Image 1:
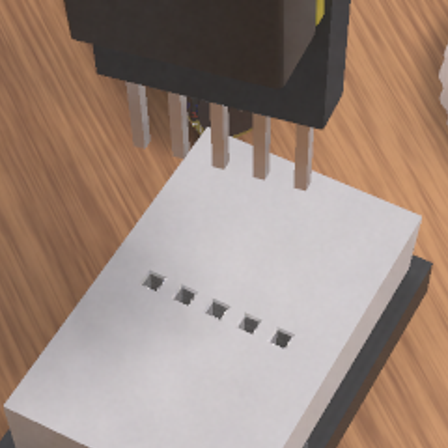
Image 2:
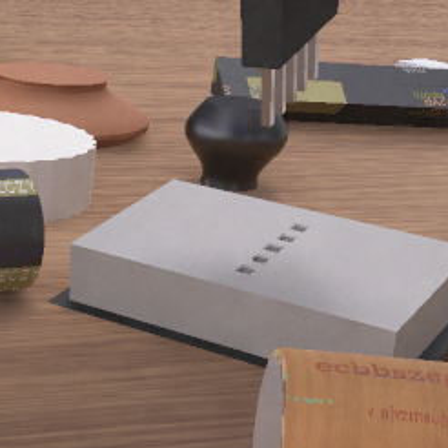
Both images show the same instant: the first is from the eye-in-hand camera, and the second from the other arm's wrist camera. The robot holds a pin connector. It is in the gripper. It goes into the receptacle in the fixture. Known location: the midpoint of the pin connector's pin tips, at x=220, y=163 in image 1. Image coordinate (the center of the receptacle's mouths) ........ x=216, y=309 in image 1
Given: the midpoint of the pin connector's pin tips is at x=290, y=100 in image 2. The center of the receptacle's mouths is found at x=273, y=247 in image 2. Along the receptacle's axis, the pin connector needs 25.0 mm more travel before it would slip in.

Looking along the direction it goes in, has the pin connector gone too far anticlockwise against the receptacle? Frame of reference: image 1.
Yes

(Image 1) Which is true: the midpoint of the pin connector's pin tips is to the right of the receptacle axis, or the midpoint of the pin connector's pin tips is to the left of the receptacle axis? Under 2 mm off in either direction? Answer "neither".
neither

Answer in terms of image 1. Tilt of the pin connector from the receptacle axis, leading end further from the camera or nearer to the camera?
Nearer

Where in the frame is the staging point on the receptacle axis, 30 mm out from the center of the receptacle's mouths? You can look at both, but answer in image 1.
x=219, y=126

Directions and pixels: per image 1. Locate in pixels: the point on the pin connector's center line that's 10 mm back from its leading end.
x=218, y=82

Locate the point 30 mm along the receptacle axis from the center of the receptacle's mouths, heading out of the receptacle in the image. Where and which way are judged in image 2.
x=293, y=69

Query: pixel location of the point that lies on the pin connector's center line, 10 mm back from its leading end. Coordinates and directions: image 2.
x=291, y=37

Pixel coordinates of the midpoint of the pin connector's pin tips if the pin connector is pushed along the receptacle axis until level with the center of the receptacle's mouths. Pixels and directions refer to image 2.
x=274, y=247

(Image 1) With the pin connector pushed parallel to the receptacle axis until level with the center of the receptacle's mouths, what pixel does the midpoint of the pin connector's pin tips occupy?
x=217, y=309
